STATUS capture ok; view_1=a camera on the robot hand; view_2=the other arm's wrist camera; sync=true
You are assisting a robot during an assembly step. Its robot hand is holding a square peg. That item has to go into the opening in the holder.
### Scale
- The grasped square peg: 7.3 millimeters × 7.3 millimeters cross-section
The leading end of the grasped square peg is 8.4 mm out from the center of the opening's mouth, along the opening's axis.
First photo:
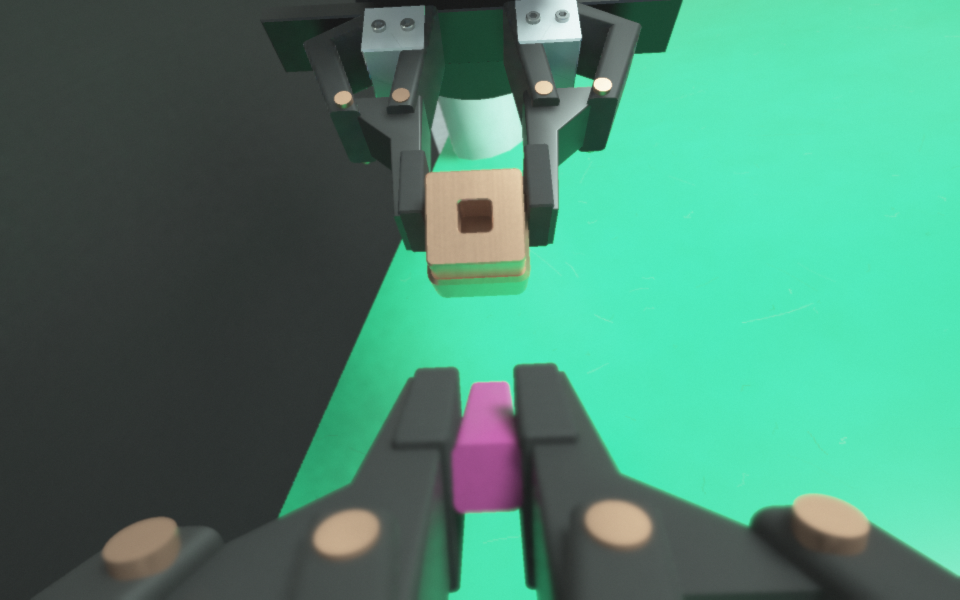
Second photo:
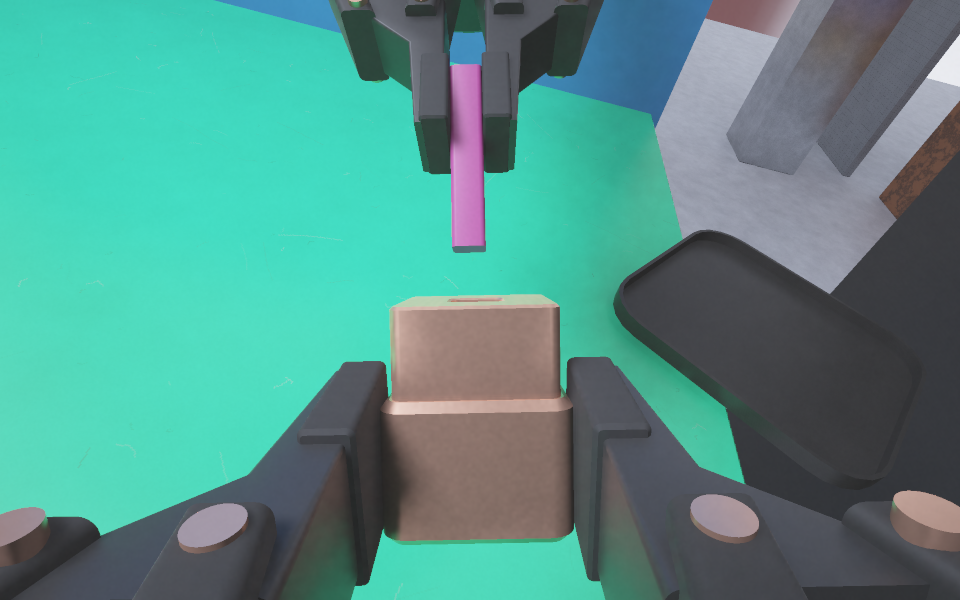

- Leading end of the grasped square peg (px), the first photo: [490, 401]
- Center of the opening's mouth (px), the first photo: [474, 215]
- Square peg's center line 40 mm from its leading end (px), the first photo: [487, 474]
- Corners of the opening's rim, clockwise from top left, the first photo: [456, 200], [491, 198], [492, 231], [457, 233]
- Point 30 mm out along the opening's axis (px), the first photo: [465, 152]
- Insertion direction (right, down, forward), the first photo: [0.03, 0.20, 0.98]
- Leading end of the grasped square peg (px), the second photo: [469, 249]
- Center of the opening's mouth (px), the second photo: [475, 299]
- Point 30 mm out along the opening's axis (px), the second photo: [471, 88]
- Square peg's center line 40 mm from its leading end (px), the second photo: [466, 78]
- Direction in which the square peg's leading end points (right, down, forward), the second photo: [0.02, 0.99, -0.13]
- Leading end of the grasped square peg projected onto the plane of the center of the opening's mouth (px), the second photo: [470, 287]
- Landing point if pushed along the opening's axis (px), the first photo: [491, 400]
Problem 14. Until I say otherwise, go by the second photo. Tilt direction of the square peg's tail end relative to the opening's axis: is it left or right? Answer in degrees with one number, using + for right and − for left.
0
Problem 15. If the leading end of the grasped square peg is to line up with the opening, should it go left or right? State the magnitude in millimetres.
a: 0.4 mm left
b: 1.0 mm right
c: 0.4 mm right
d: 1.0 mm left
b
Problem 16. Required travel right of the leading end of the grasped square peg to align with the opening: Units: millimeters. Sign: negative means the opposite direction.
1.0
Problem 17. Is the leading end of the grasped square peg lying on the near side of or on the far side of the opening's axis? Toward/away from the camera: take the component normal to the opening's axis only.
Far side
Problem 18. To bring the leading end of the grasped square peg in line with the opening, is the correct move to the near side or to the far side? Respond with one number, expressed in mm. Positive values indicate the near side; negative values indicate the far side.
39.4
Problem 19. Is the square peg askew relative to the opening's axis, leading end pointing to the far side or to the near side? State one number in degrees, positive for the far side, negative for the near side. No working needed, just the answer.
-11
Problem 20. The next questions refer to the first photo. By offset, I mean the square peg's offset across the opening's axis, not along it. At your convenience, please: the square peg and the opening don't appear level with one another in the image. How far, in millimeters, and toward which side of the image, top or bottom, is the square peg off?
Toward the bottom, 39.3 mm
